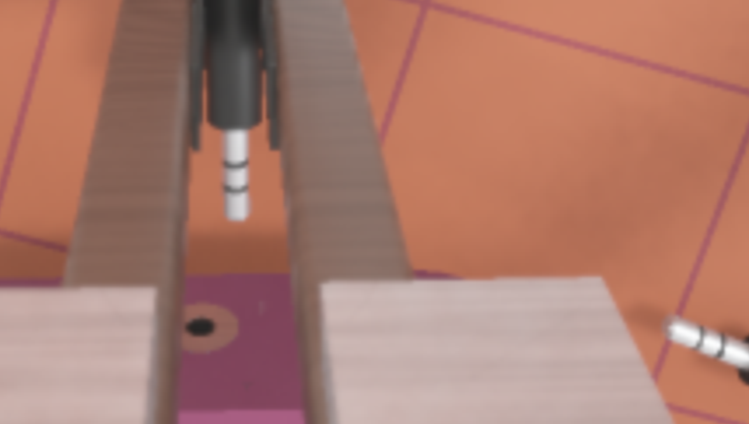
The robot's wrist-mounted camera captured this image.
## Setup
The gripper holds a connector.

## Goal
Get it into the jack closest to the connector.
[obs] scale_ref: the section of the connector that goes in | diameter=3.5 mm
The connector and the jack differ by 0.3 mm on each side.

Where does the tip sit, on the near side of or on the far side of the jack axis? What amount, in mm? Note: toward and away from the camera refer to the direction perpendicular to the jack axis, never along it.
far side, 8.0 mm

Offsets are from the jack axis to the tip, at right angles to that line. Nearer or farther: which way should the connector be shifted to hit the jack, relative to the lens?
Nearer

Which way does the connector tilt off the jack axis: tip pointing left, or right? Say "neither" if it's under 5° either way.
neither
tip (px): (236, 216)
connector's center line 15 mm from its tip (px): (234, 111)
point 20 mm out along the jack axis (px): (196, 184)
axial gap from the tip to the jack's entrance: 10.7 mm
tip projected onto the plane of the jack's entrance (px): (238, 288)
